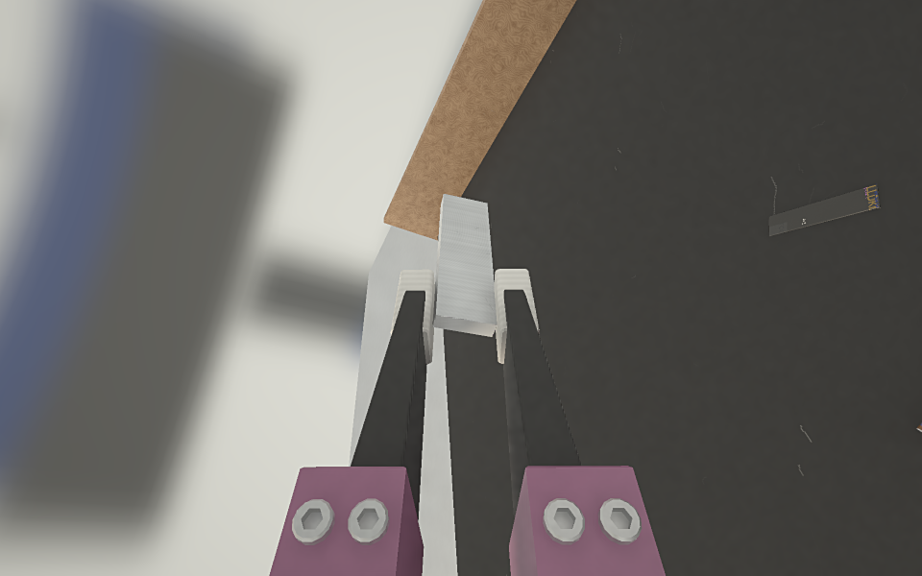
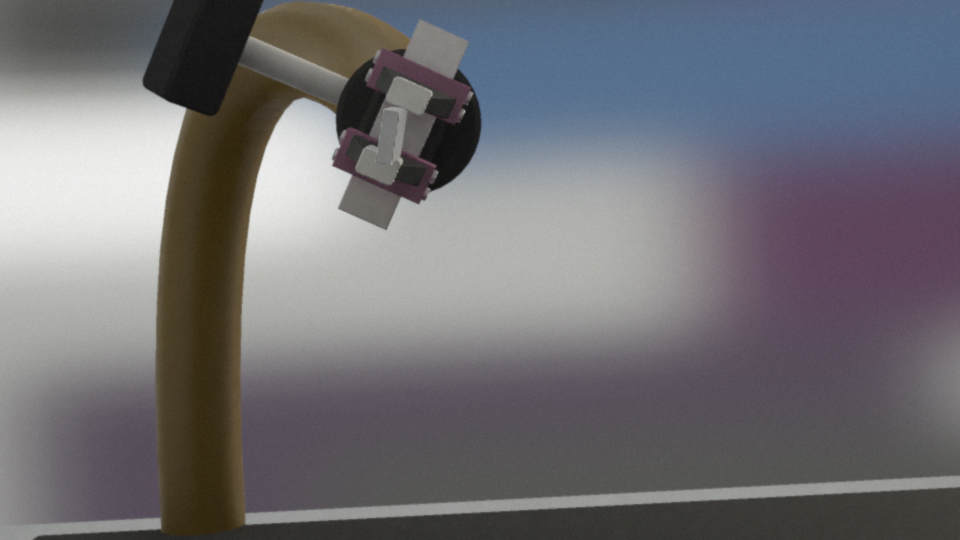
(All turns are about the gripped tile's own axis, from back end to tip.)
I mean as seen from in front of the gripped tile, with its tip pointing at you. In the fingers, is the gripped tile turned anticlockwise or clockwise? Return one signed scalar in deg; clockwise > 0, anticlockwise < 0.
-15
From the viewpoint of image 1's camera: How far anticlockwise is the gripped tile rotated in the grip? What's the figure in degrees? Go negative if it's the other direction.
-15
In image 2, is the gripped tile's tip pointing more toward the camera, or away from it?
Toward
